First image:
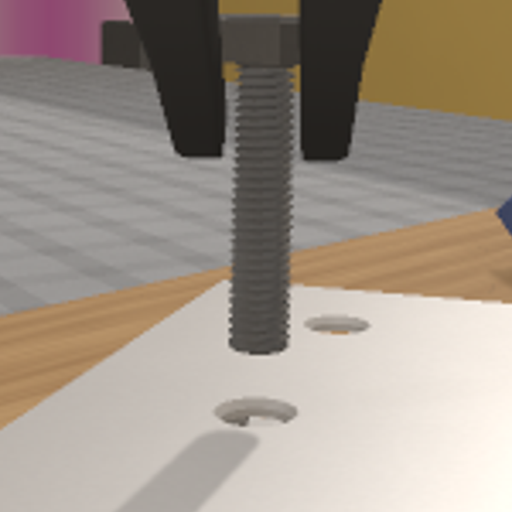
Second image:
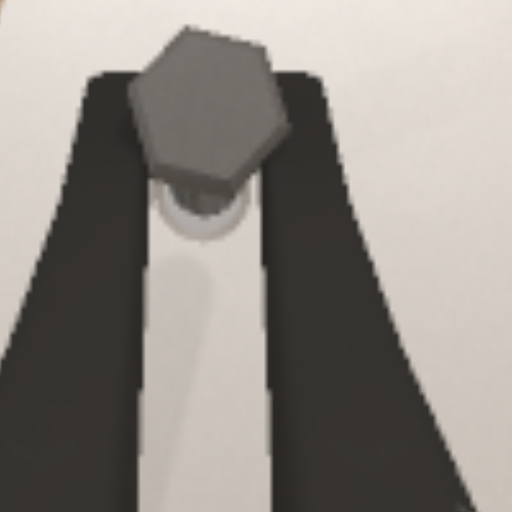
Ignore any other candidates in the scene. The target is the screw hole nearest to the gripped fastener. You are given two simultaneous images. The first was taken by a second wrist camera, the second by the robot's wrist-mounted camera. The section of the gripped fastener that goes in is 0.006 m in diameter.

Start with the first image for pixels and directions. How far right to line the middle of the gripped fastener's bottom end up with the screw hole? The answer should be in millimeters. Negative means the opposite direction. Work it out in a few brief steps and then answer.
Bottom at (258, 346), screw hole at (255, 411)
Gap along the axis ≈ 6.4 mm
Pushed straight in, it lands at (257, 412)
Its miss has a component of 1.8 px right
Scale that way ≈ 10.46 px/mm
Offset = 1.8 / 10.46 = 0.2 mm
Answer: -0.2
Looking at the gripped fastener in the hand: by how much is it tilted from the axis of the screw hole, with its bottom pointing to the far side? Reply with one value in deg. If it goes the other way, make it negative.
0
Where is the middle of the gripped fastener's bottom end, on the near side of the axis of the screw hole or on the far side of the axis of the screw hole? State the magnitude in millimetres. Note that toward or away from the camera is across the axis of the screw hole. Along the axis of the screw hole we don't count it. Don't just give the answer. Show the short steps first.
Bottom at (258, 346), screw hole at (255, 411)
Gap along the axis ≈ 6.4 mm
Pushed straight in, it lands at (257, 412)
Its miss has a component of 0.1 px to the near side
Scale that way ≈ 3.61 px/mm
Offset = 0.1 / 3.61 = 0.0 mm
Answer: 0.0 mm
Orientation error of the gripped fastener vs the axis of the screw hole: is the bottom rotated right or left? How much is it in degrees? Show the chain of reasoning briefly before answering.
Bottom at (258, 346)
30 mm back along its center line: (266, 31)
If it were straight, that would be at (264, 31)
The difference has a component of 2.3 px right
At about 10.66 px/mm, that's 2.3 / 10.66 = 0.2 mm
Its back end leans asin(0.2 / 30) = 0° that way
Answer: 0 degrees
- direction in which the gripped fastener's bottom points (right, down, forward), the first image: [-0.03, 1.00, 0.06]
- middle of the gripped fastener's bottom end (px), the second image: (204, 178)
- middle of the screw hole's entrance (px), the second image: (202, 189)
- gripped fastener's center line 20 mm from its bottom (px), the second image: (207, 136)
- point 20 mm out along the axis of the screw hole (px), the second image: (202, 150)
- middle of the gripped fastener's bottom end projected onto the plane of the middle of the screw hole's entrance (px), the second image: (204, 189)
